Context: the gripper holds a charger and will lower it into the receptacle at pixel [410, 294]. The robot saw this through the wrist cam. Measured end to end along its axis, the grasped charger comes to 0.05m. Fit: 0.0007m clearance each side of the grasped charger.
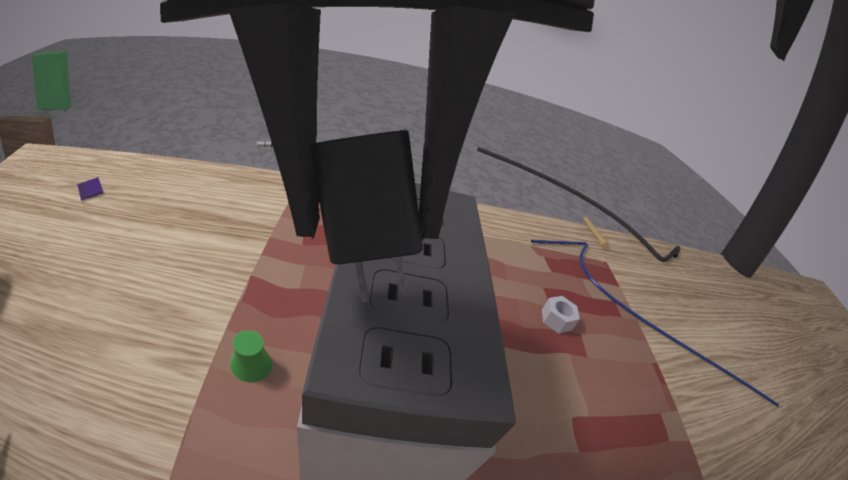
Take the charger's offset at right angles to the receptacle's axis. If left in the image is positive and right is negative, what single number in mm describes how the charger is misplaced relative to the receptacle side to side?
+8.1 mm
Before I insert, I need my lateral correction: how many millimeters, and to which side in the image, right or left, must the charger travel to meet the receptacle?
8.1 mm, right
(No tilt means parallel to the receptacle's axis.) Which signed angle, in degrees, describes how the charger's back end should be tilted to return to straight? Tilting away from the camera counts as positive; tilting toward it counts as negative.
-19°
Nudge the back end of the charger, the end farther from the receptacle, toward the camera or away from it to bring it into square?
Toward the camera
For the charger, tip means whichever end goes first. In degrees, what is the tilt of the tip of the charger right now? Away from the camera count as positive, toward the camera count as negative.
-19°
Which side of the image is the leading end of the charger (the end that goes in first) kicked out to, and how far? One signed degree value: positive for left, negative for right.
-23°
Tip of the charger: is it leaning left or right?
Right.
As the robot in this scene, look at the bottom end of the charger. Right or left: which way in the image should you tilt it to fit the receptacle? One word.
left
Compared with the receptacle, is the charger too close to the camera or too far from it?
Too close
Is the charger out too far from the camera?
No
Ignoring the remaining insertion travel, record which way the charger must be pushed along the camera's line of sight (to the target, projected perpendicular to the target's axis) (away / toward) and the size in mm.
Away, 12.2 mm
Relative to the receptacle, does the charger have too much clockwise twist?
No.
